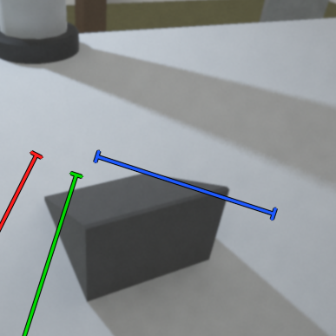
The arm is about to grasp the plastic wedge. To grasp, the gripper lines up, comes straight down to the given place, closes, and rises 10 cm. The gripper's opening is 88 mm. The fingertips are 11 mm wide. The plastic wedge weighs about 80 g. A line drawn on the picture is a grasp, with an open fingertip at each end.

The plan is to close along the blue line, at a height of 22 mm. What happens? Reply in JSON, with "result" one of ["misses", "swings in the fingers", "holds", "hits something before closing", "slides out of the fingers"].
{"result": "slides out of the fingers"}
